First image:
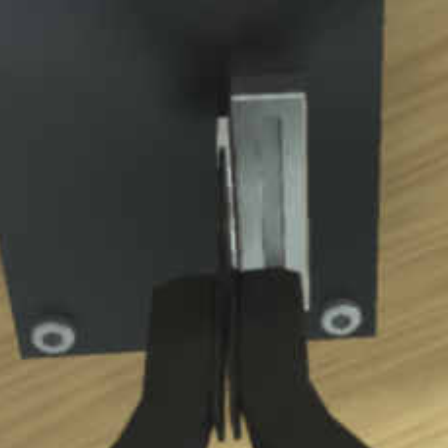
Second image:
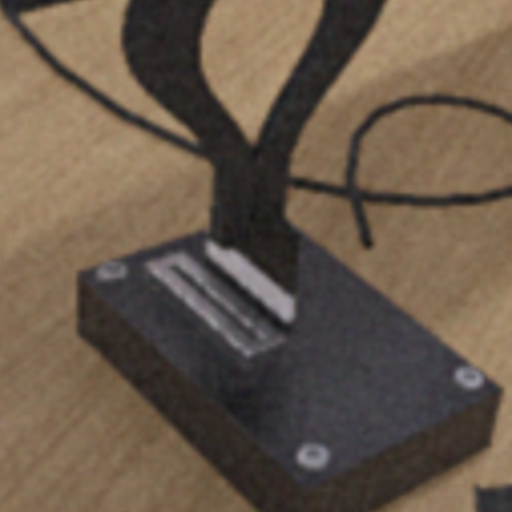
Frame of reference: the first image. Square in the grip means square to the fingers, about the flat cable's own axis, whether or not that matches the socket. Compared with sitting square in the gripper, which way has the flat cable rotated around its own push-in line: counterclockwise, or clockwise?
It has rotated clockwise, by 4 degrees.
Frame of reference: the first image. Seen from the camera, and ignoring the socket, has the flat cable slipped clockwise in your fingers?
Yes
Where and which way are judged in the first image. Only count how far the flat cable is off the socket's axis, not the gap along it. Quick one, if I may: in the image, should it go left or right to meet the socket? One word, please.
right
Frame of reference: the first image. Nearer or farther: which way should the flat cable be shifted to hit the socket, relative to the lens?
Farther
